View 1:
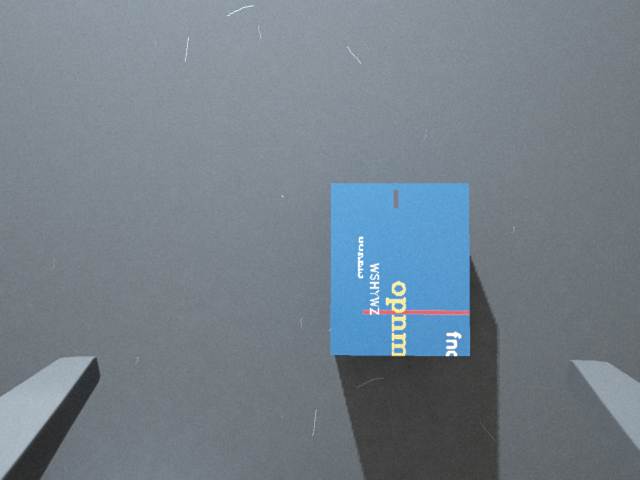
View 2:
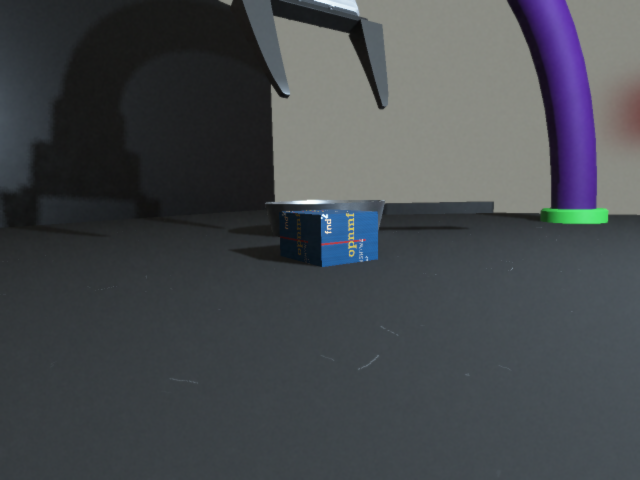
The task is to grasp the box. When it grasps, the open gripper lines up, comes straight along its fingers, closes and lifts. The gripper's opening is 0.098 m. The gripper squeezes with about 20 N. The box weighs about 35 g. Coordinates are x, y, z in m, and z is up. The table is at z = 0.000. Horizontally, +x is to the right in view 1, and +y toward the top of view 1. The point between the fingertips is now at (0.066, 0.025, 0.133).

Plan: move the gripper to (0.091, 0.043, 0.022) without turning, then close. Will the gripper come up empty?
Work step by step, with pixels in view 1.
Open fingertips: (274, 268) and (506, 268)
Their height above the table: 0.022 m
Way in: clear.
The fingers overlap it by 0.020 m from their tips.
Width at the pads: 0.053 m
Once gripped, the pads press on it head-on.
Weight: about 35 g
Center of mass: (393, 267)
The pads can hold that.
Answer: No
